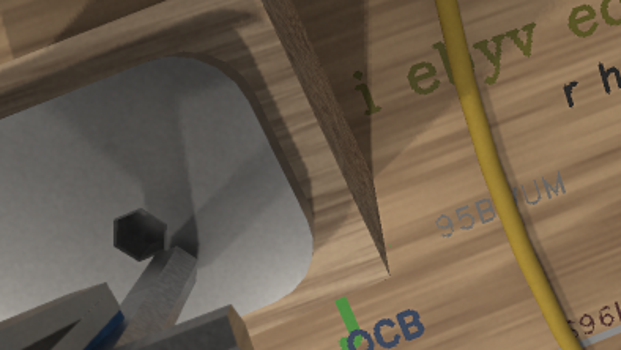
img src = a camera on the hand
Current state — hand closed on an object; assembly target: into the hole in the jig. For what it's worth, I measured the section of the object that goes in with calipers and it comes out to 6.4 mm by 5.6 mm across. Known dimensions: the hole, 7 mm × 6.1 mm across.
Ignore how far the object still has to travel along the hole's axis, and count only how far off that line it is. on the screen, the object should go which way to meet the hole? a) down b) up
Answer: b
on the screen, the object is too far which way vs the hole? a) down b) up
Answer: a
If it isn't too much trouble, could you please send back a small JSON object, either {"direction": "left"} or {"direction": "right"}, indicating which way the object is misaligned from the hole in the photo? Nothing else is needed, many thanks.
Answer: {"direction": "right"}
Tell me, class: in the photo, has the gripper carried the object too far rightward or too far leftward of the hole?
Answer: It has carried it too far rightward.
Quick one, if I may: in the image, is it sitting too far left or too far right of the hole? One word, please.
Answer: right
